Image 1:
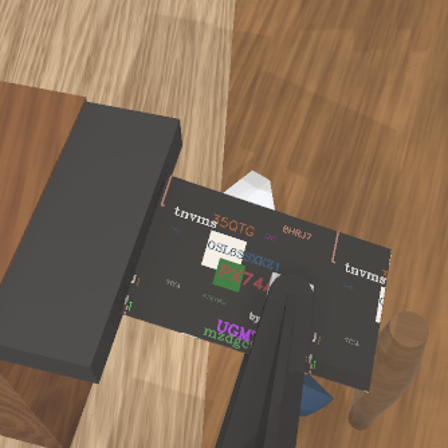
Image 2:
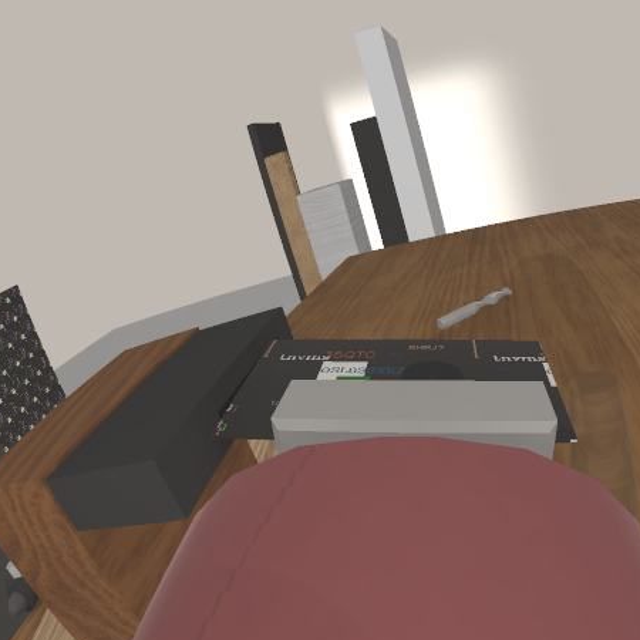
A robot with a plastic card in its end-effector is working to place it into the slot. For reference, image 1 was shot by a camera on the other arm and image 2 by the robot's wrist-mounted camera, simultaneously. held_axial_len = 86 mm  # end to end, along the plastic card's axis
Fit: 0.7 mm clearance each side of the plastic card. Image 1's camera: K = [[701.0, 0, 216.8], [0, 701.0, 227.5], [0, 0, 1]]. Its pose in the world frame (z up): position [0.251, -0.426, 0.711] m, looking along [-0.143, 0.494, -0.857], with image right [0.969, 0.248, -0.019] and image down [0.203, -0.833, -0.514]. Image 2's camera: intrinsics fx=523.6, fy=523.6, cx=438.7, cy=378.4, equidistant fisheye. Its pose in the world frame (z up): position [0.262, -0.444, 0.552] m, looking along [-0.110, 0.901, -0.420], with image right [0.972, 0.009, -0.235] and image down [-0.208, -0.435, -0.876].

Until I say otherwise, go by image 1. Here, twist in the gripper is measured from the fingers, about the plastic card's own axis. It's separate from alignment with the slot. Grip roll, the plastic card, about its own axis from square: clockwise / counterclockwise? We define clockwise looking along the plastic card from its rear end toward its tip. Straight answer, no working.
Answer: Counterclockwise
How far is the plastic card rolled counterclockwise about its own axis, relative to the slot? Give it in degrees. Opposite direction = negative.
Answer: 3
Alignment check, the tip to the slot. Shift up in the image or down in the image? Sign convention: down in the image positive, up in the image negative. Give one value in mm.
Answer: -8
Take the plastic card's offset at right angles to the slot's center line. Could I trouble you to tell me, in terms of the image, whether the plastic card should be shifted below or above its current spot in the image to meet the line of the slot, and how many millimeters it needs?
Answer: Above, 8 mm
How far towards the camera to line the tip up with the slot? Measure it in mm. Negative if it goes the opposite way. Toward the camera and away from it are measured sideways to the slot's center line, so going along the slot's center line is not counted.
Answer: -5
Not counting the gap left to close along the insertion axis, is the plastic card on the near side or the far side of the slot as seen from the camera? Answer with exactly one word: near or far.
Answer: near
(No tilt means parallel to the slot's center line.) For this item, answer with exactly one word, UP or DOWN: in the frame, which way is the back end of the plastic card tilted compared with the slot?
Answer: DOWN
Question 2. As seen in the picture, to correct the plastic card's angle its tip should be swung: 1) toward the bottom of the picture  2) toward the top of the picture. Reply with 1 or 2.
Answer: 1
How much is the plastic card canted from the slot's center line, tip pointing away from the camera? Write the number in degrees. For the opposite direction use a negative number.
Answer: -13
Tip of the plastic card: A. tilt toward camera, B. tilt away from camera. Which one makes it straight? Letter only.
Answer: B
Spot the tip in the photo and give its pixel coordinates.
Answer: (144, 240)
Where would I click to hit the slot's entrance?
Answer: (150, 219)
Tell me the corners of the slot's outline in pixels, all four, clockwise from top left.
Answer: (172, 155), (172, 158), (125, 290), (124, 287)
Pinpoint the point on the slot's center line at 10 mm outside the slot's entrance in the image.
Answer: (177, 224)
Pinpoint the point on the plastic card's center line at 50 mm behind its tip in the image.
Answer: (283, 285)
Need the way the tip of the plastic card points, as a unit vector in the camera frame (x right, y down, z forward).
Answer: [-0.95, -0.31, -0.07]
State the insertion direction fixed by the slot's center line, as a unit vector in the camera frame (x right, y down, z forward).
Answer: [-0.97, -0.20, 0.14]
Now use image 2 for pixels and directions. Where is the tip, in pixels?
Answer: (245, 381)
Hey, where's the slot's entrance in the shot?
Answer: (253, 370)
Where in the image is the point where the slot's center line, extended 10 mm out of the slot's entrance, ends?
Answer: (283, 363)
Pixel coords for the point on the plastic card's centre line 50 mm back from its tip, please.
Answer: (423, 382)
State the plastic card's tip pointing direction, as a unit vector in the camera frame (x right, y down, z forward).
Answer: [-1.00, -0.01, 0.00]
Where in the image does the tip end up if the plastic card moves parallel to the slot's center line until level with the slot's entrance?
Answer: (242, 382)
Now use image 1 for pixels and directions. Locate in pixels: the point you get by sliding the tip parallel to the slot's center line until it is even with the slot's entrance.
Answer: (142, 239)
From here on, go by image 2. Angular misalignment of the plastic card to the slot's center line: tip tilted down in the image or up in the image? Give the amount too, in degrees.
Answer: Up, 13°
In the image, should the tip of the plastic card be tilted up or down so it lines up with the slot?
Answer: down
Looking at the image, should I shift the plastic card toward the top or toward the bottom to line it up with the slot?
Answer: Shift it toward the top of the image.
